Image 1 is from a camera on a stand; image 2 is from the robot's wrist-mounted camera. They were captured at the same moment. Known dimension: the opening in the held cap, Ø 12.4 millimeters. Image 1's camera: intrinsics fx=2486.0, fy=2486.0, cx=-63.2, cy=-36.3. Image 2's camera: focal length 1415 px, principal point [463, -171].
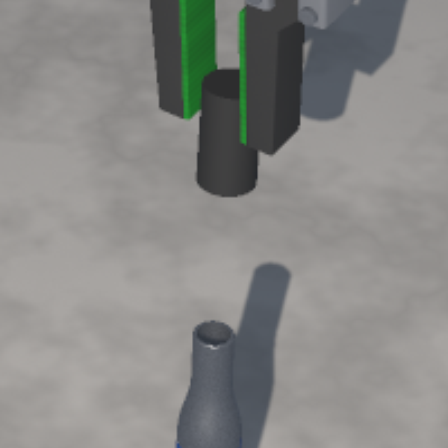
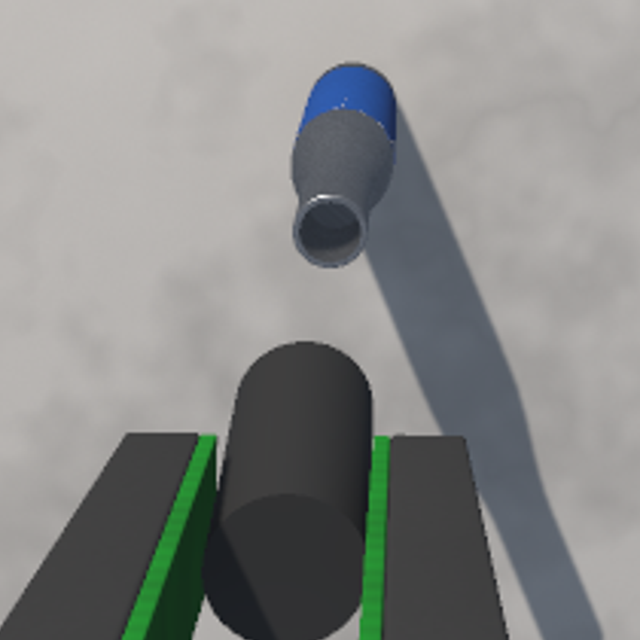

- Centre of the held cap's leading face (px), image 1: [226, 181]
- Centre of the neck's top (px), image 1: [213, 333]
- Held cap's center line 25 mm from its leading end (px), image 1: [232, 99]
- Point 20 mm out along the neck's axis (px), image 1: [216, 275]
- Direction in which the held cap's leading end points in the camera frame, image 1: [0.00, 0.89, 0.47]
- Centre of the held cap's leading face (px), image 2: [304, 405]
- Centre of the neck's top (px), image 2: [330, 232]
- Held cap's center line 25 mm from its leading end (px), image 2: [289, 541]
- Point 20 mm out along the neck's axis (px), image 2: [321, 282]
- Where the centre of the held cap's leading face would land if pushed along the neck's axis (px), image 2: [330, 251]
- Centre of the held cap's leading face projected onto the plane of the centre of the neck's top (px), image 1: [219, 327]

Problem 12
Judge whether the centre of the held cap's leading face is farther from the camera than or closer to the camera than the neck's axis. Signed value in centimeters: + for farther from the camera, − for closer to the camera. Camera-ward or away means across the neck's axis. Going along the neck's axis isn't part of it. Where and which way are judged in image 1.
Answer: 0.26

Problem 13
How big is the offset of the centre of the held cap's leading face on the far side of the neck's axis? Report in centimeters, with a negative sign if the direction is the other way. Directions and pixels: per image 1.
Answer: 0.26

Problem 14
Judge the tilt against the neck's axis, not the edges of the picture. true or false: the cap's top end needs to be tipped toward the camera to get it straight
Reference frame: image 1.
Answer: true

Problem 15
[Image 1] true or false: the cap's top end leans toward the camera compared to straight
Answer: false

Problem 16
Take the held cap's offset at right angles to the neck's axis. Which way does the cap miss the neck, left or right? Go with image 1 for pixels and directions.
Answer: right

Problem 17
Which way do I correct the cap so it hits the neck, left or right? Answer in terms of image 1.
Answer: left

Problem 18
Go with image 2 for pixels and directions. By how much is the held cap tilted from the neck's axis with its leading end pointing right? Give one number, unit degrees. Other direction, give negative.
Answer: -2
